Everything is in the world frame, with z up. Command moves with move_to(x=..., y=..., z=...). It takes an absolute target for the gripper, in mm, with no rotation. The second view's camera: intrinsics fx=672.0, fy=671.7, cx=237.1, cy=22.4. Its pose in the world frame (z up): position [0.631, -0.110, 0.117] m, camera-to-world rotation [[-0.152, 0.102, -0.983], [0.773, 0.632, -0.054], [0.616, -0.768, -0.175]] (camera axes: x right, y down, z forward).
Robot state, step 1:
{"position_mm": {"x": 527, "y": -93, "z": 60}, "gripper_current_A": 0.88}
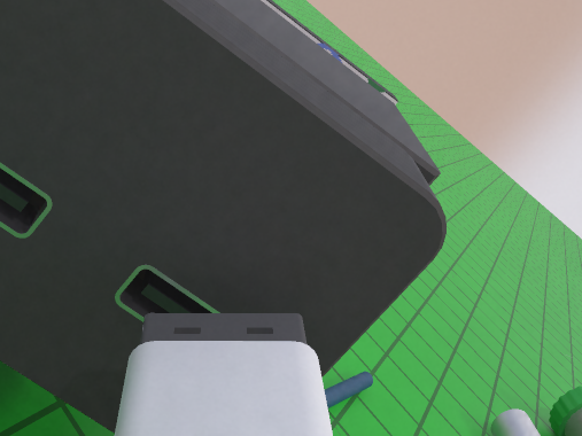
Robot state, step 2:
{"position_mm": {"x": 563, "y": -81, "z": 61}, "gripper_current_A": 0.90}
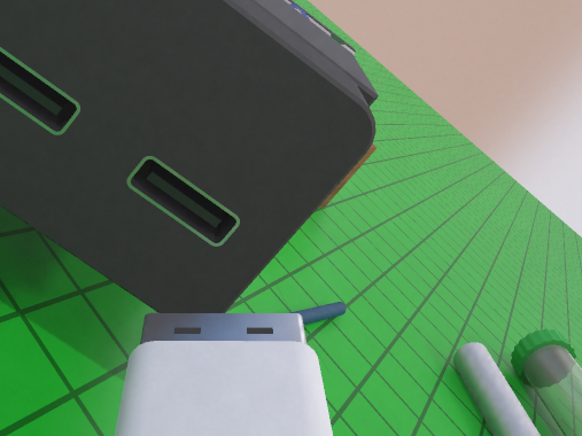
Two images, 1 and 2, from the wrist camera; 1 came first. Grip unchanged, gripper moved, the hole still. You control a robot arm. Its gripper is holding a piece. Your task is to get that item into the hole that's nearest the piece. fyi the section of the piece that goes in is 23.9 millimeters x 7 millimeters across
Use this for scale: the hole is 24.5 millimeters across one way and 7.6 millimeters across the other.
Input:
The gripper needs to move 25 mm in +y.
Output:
move_to(x=563, y=-56, z=61)
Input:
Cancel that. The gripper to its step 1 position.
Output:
move_to(x=527, y=-93, z=60)
